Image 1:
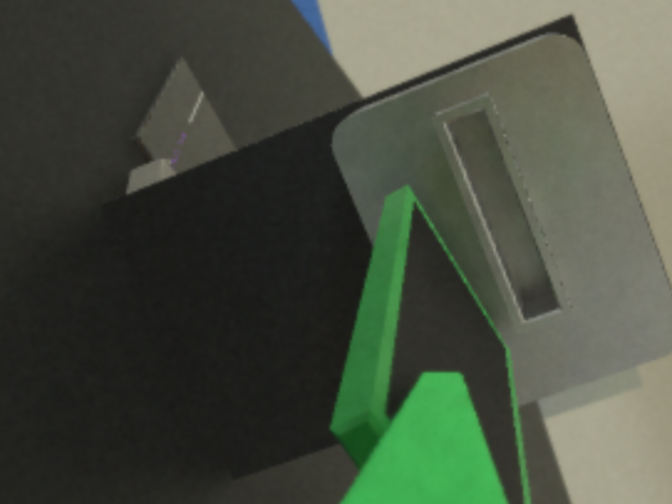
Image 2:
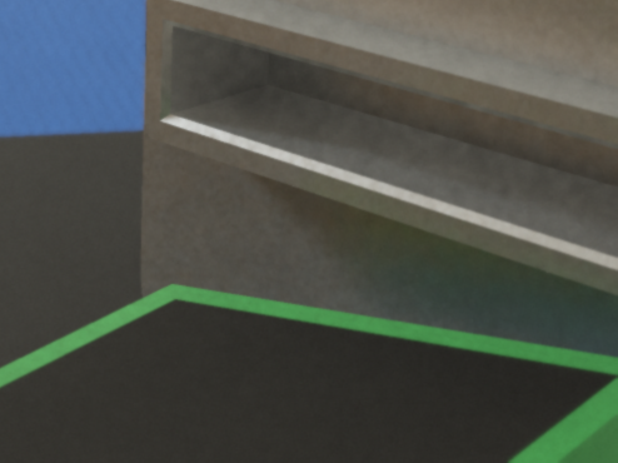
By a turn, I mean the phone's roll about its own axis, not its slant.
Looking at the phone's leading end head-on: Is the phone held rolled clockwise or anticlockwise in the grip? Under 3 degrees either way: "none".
clockwise
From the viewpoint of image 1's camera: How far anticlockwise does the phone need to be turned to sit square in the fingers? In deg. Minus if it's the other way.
-30
